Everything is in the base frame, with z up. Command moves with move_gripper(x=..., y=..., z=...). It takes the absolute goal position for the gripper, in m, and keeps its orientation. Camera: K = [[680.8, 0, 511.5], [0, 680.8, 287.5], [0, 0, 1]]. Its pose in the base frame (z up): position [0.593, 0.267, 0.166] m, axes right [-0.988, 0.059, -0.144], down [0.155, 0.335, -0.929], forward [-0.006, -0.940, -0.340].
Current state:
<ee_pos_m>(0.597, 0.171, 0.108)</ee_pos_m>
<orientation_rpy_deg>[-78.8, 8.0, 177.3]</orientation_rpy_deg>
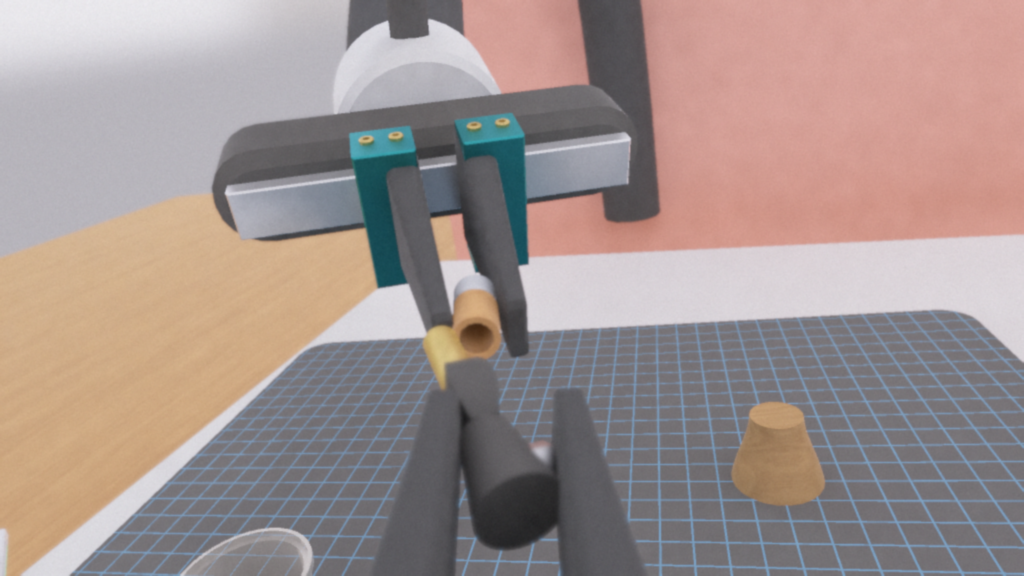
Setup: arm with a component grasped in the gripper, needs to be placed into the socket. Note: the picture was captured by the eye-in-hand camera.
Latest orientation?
[-78.8, 8.0, 177.3]
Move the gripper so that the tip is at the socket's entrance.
move_gripper(x=0.590, y=0.162, z=0.103)
